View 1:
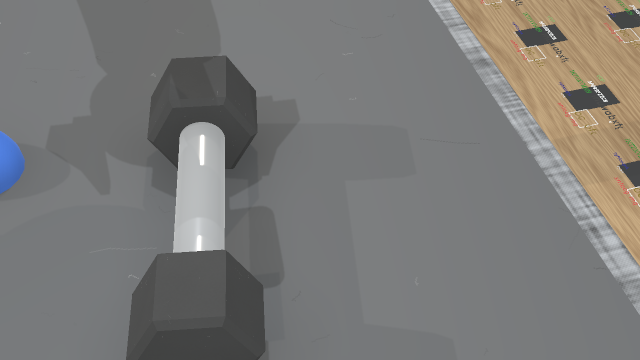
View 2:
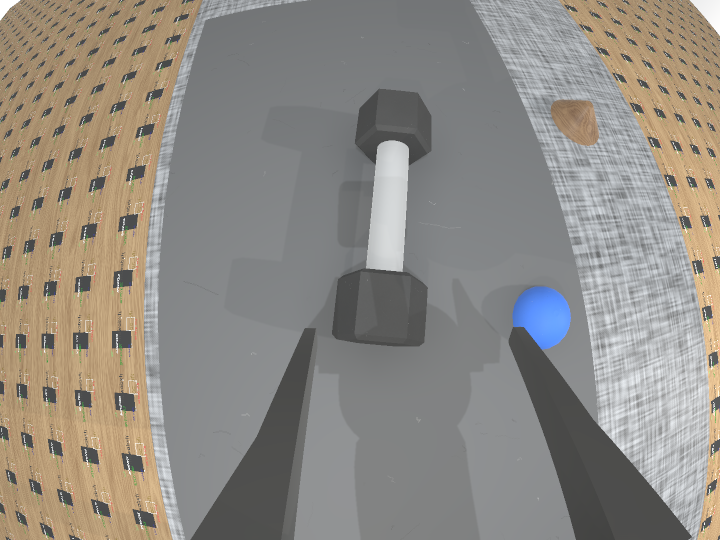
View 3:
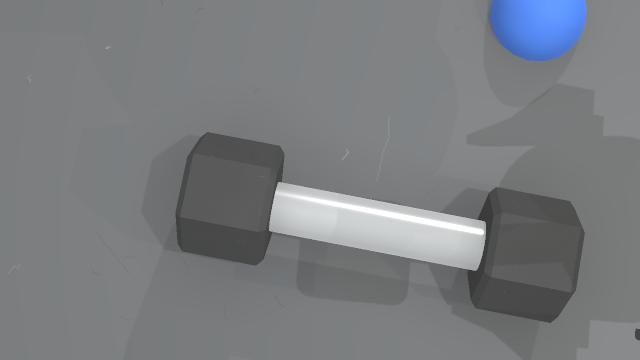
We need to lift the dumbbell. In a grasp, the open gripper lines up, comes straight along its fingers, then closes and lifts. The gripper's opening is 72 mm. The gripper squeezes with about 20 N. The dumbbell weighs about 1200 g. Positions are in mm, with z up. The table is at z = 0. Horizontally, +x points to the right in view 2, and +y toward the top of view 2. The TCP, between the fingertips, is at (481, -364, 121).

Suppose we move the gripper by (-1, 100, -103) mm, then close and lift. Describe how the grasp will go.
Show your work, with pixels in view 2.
Open fingertips: (337, 203) and (436, 205)
Their height above the table: 18 mm
Way in: clear.
The fingers overlap it by 30 mm from their tips.
Width at the pads: 24 mm
Once gripped, the pads press on it about 5° from head-on.
Weight: about 1200 g
Center of mass: (389, 208)
The pads can hold that.
Answer: It's held firmly, and lifts cleanly.
